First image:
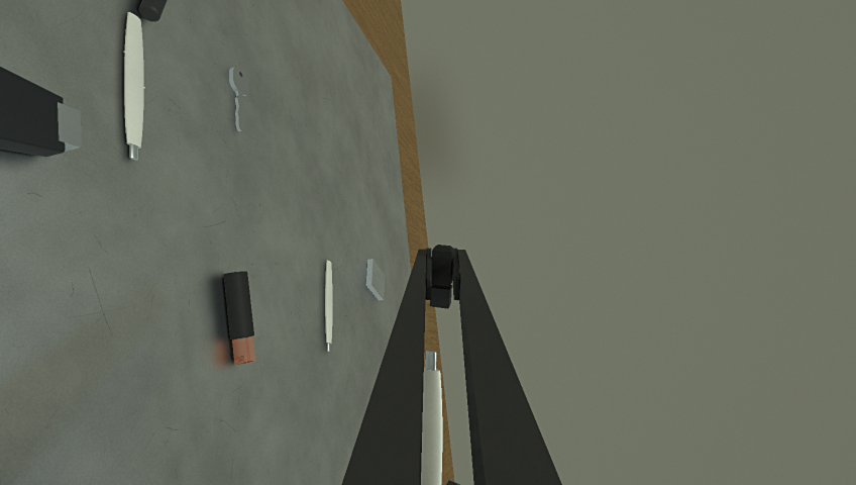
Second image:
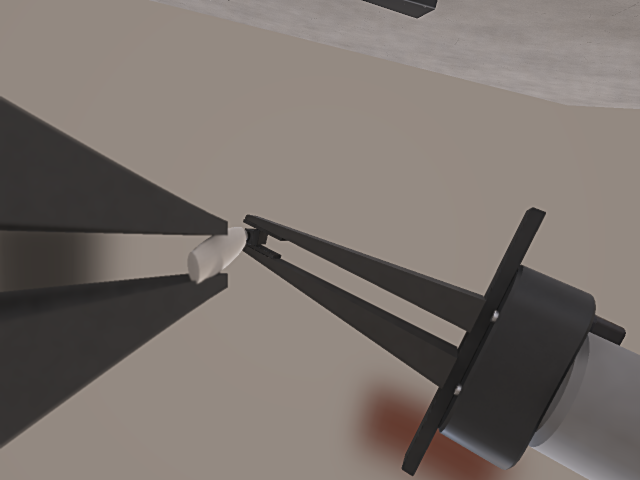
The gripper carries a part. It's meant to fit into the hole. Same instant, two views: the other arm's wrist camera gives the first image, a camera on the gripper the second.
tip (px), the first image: (431, 351)
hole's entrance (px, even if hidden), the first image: (440, 305)
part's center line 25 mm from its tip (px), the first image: (429, 414)
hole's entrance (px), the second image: (247, 236)
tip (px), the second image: (245, 234)
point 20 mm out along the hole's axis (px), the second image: (231, 236)
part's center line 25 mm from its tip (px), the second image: (234, 241)
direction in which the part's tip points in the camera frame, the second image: [-0.02, -0.12, 0.99]
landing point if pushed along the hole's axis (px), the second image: (258, 235)
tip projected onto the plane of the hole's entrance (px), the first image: (433, 310)

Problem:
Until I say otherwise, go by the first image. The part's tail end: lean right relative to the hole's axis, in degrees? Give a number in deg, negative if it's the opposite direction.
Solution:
1

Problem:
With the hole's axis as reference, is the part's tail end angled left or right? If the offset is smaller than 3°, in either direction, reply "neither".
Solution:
neither

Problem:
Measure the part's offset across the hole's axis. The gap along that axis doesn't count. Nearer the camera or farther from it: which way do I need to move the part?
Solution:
Farther from it.

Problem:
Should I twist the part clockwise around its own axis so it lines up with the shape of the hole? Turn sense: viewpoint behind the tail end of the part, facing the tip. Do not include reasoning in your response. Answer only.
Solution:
yes

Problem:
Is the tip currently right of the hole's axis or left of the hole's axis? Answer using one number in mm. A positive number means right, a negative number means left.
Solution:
-2.7

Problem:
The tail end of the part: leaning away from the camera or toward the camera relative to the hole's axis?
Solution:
toward

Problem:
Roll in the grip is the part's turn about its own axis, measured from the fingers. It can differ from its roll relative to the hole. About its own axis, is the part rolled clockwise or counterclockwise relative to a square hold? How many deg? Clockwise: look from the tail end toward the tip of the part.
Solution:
counterclockwise, 7°

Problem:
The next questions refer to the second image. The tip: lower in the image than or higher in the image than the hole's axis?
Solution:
higher

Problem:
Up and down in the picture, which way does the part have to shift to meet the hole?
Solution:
Down
